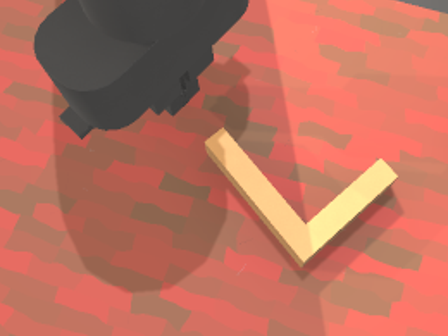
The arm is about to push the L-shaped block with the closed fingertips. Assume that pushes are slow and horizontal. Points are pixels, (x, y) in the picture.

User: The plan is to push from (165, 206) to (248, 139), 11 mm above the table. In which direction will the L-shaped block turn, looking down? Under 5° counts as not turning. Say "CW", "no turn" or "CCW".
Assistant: CW
